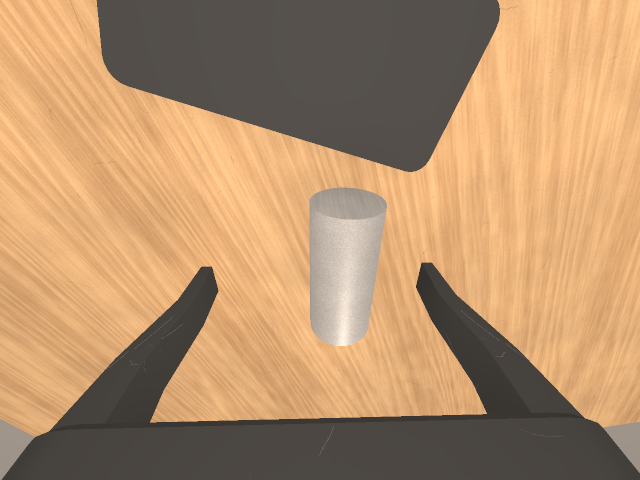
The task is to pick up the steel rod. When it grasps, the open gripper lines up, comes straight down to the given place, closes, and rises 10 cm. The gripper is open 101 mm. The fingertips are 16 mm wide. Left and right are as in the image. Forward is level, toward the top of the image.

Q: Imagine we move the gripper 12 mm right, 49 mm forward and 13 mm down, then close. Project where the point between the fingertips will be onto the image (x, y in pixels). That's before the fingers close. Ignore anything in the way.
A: (344, 172)

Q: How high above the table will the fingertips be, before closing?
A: 13 mm

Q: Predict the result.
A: The fingers miss it, and close on air.

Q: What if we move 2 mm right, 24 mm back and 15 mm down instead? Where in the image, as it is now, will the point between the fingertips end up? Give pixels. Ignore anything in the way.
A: (320, 292)

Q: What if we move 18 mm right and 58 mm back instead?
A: (348, 351)

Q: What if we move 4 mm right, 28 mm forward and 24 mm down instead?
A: (325, 205)
